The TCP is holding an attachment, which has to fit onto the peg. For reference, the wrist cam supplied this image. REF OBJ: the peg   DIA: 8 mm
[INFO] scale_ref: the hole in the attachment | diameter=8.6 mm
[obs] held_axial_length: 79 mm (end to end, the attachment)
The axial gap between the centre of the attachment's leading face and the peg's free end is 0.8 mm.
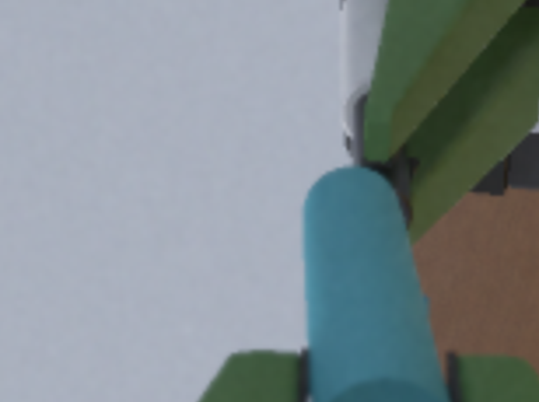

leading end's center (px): [351, 213]
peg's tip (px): [382, 216]
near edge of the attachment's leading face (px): [349, 165]
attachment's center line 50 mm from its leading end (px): [369, 338]
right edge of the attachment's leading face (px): [399, 211]
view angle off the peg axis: 21°
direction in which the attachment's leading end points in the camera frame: [-0.03, -0.43, 0.90]
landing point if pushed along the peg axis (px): [351, 211]
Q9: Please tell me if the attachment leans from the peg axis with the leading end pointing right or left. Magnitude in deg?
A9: left, 2°
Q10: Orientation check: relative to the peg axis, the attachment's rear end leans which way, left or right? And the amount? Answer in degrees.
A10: right, 2°
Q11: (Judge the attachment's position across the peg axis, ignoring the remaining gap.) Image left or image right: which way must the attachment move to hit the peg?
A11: Image right
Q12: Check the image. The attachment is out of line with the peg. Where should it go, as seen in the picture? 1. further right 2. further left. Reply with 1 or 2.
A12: 1
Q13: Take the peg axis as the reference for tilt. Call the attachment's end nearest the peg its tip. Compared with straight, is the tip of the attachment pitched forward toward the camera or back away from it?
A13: The tip is pitched back away from the camera.
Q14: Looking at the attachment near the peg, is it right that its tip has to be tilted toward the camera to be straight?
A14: Yes
